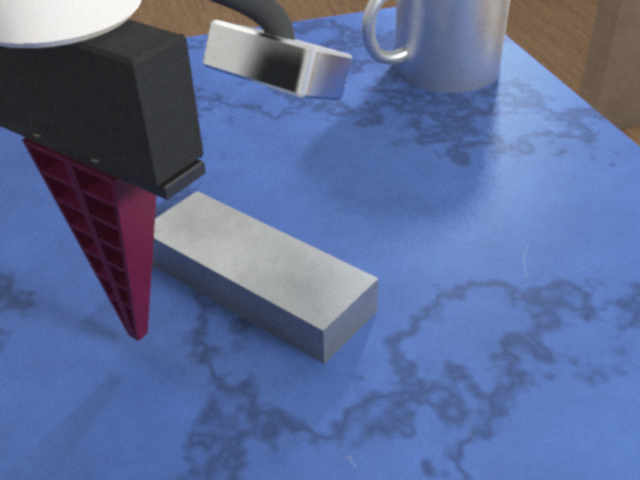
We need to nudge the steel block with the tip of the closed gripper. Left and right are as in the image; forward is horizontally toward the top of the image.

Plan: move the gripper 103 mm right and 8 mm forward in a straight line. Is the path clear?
No
